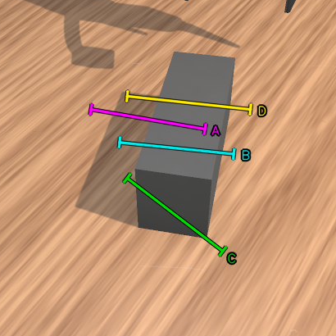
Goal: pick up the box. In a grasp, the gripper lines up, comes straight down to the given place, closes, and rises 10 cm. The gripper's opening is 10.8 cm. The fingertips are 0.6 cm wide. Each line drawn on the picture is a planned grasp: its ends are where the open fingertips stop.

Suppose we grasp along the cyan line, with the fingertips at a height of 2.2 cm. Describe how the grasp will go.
It's held firmly, and lifts cleanly.
